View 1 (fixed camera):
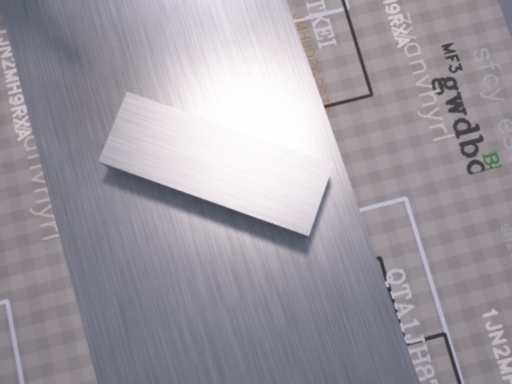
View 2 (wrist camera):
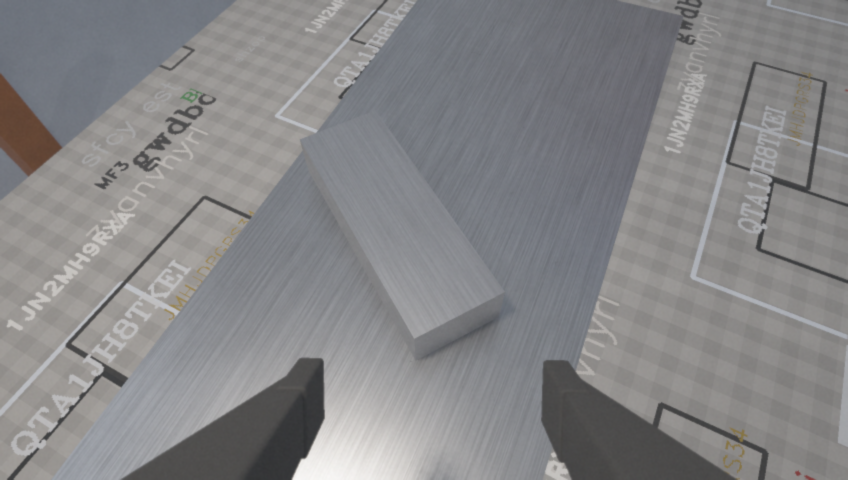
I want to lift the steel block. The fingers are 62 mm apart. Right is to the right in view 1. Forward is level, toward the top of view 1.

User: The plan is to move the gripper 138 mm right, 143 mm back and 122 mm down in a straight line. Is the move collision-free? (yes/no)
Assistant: no
